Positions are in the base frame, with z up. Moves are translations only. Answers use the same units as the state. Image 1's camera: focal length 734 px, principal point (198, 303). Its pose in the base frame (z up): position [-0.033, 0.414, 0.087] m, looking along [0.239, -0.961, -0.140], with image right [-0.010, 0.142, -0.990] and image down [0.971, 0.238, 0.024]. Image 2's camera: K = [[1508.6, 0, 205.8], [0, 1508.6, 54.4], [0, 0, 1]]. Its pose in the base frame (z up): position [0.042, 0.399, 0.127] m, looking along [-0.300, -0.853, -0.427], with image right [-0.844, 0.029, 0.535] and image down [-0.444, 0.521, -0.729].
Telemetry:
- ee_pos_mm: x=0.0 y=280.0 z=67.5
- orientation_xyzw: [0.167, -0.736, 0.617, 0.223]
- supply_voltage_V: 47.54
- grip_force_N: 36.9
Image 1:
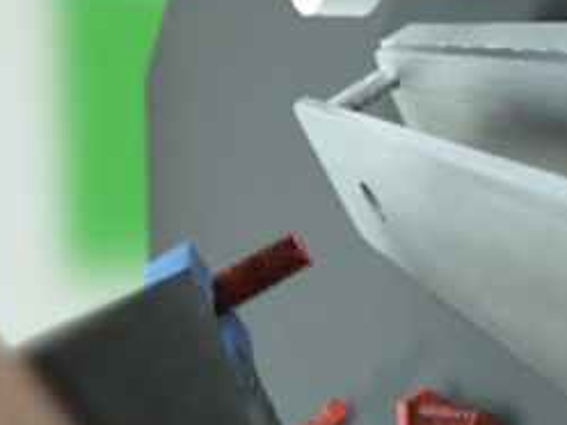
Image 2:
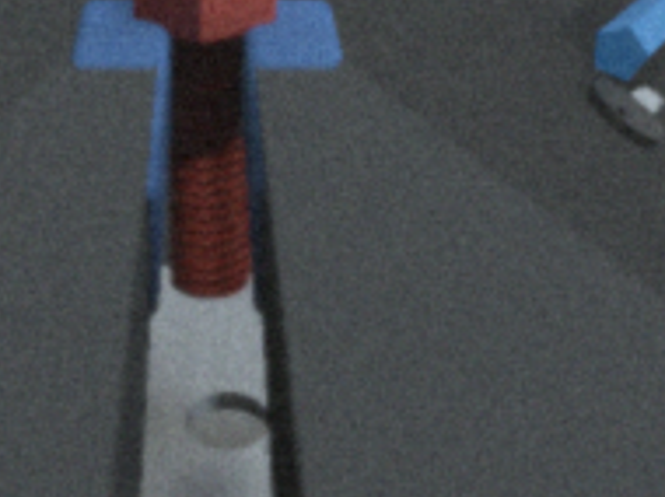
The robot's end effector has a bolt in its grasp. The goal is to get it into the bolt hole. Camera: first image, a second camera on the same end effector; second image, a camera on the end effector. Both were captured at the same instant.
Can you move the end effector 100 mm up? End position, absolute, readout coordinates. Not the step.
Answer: x=0.0 y=280.0 z=167.5
